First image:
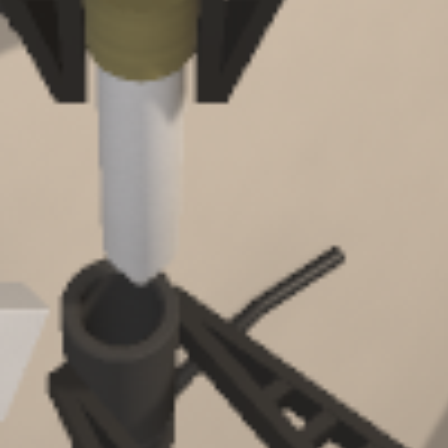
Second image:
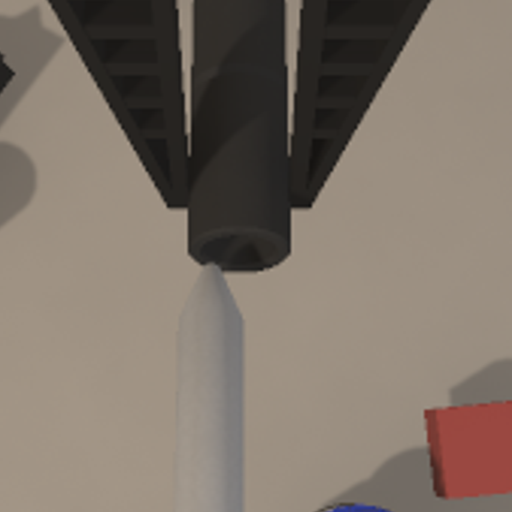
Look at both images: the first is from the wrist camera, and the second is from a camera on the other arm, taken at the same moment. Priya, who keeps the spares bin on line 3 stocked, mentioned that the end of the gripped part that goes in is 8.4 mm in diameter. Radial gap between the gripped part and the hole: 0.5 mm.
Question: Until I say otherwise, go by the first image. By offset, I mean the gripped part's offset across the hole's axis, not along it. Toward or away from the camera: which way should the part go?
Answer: Toward the camera

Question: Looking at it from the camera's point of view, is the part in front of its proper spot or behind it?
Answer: behind

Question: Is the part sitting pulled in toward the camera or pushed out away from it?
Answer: Pushed out away from the camera, 2.9 mm.

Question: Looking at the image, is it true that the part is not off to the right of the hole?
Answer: No

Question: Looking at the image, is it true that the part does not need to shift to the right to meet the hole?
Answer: Yes
